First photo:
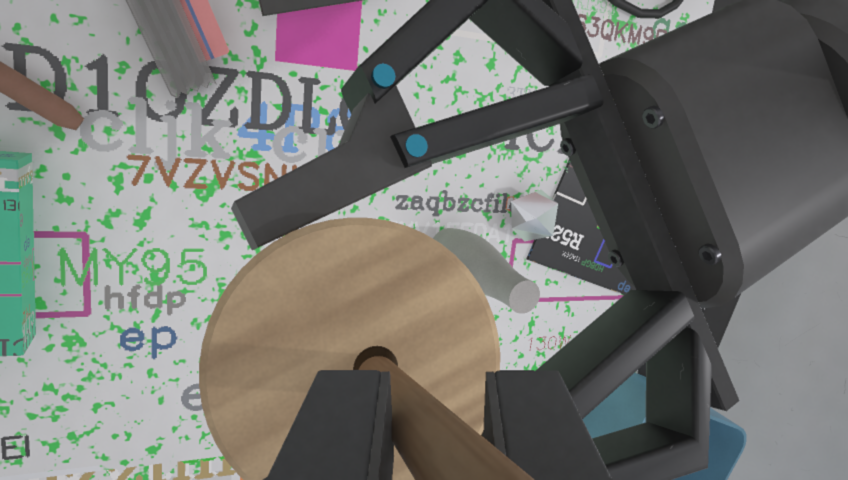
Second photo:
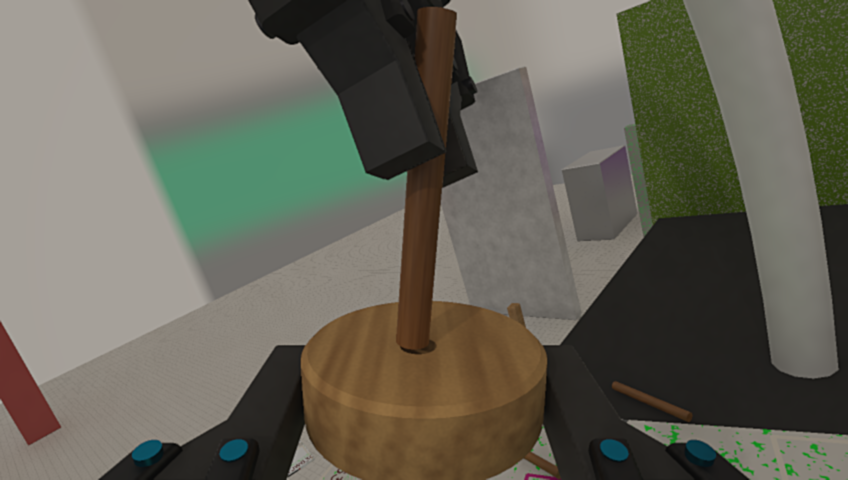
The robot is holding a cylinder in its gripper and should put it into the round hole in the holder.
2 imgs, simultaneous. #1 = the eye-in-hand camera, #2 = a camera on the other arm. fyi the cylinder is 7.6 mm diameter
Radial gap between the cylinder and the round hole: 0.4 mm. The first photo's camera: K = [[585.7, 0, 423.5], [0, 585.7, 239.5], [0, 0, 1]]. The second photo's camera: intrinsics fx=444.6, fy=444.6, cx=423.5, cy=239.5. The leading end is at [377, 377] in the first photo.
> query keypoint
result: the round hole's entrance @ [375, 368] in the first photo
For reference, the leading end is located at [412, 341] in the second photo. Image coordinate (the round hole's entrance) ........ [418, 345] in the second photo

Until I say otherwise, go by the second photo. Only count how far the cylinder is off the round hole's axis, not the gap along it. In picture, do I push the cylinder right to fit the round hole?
Yes

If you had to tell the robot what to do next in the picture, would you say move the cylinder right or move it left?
I'd say move it right.

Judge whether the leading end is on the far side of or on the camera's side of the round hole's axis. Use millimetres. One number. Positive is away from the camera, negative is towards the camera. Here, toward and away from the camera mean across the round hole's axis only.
0.5

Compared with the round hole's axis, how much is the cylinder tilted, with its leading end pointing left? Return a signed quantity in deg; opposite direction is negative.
4.3

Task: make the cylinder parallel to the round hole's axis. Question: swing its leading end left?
No

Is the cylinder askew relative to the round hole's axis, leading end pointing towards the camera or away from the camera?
Away
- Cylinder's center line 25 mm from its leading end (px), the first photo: [401, 405]
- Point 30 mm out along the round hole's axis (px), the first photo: [408, 418]
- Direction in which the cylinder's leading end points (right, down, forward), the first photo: [-0.21, 0.07, 0.97]
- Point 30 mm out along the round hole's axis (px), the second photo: [417, 215]
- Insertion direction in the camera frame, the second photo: [0.00, 0.98, 0.22]
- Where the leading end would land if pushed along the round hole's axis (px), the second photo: [412, 344]
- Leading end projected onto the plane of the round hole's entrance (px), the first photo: [376, 376]
